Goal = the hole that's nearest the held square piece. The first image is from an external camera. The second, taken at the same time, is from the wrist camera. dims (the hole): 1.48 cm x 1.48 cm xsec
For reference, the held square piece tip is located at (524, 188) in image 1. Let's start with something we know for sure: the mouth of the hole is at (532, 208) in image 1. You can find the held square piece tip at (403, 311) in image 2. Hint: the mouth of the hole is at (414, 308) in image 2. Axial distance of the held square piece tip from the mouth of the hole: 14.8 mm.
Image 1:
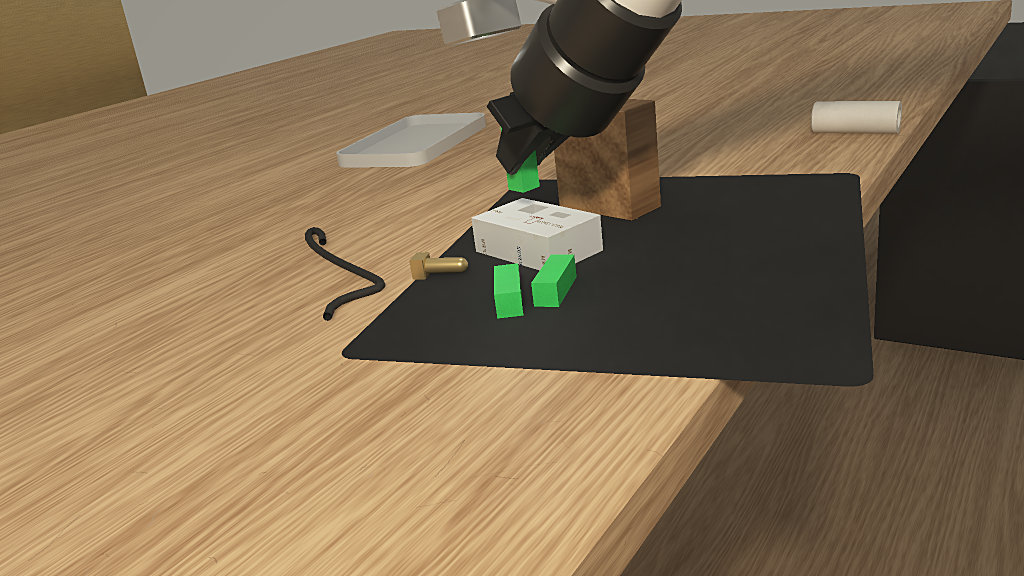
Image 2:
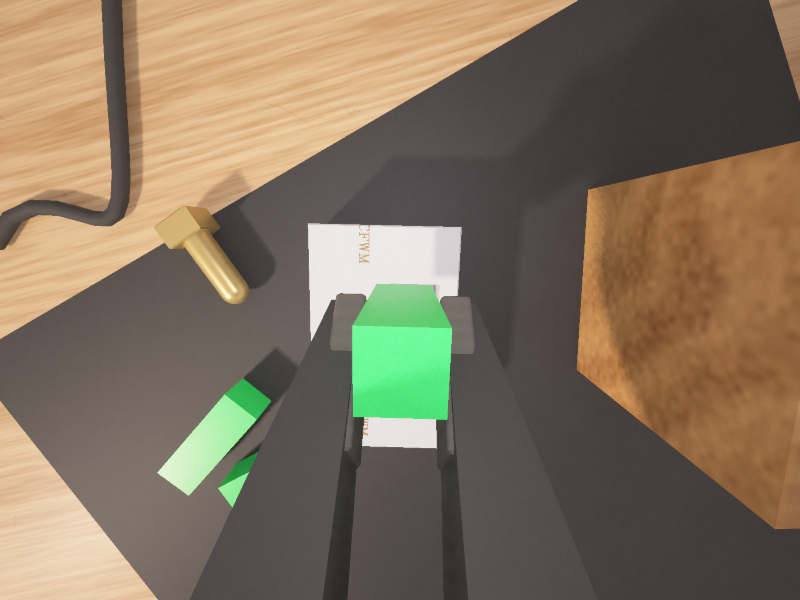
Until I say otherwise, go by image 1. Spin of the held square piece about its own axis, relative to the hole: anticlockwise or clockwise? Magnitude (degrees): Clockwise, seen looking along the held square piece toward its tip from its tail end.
0 deg
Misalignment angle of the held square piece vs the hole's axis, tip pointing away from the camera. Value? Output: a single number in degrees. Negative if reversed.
0
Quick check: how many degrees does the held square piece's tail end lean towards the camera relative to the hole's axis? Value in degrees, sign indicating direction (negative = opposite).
0
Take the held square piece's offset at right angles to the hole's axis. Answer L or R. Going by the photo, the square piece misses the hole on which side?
L
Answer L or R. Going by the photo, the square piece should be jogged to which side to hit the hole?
R
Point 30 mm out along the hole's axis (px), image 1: (527, 164)
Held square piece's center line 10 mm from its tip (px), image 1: (522, 173)
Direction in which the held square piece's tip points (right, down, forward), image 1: [0.12, 0.91, 0.39]
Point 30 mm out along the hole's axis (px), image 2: (418, 336)
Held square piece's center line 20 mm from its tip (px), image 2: (402, 332)
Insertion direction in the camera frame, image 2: [0.01, -0.19, 0.98]
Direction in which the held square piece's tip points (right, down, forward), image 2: [0.02, -0.19, 0.98]
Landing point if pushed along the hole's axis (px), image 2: (403, 300)
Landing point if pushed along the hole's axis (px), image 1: (526, 209)
